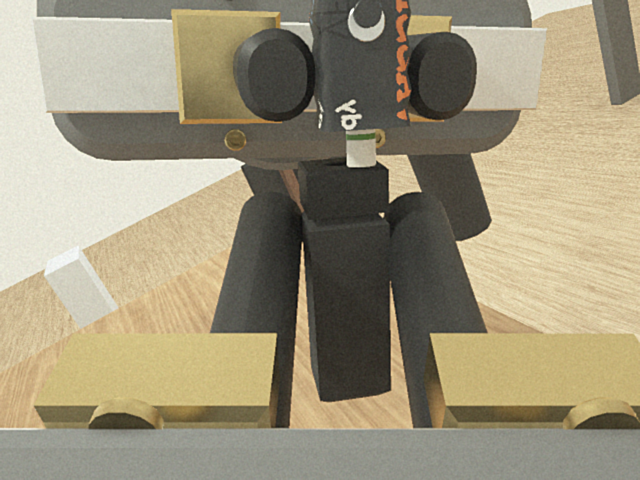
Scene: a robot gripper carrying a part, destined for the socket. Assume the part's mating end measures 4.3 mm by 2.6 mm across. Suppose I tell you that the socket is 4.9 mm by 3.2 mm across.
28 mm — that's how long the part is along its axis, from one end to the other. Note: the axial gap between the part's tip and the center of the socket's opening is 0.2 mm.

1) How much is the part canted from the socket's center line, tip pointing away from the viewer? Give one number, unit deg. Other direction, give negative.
0.2
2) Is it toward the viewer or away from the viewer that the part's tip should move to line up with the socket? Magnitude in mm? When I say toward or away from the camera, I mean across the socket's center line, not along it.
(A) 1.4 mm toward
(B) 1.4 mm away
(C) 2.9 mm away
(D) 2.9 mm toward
C
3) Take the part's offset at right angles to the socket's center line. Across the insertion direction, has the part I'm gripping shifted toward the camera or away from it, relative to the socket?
It has shifted toward the camera.
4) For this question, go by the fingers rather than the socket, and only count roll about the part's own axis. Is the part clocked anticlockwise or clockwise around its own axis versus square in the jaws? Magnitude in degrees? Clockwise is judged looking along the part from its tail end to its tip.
clockwise, 3.2°
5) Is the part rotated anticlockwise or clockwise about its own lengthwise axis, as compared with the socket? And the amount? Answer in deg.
clockwise, 2.7°
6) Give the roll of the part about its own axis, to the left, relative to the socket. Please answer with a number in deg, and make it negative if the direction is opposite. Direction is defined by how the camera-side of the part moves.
2.7
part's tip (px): [361, 165]
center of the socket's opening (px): [340, 163]
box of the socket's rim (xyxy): [325, 161, 356, 165]
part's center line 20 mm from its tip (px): [357, 20]
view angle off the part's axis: 78.8°
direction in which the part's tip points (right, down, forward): [0.05, 0.94, 0.33]
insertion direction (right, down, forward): [0.05, 0.94, 0.32]
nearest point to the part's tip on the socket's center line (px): [340, 162]
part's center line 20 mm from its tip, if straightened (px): [357, 20]
